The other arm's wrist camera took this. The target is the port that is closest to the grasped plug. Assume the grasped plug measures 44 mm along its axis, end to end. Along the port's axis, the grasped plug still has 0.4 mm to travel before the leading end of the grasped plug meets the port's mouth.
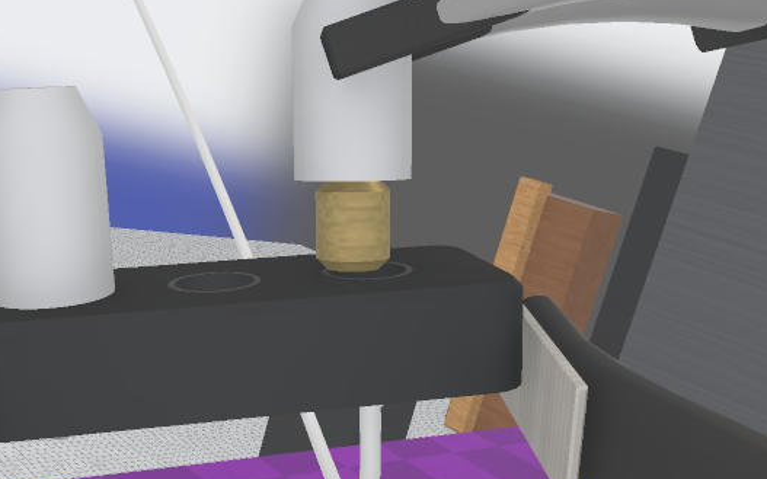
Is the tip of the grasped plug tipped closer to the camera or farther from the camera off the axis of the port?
closer
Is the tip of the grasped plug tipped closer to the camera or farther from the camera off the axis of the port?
closer
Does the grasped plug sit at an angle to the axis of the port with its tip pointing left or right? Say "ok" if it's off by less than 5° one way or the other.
ok
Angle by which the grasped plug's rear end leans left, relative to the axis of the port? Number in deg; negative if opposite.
-1
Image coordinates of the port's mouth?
[367, 270]
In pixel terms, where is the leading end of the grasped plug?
[353, 268]
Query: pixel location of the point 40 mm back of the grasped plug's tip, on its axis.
[351, 6]
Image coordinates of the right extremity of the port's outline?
[406, 269]
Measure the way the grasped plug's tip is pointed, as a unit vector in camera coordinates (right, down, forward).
[0.01, 0.99, 0.14]
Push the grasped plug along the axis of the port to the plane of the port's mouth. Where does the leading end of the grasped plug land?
[353, 270]
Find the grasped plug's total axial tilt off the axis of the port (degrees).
4°
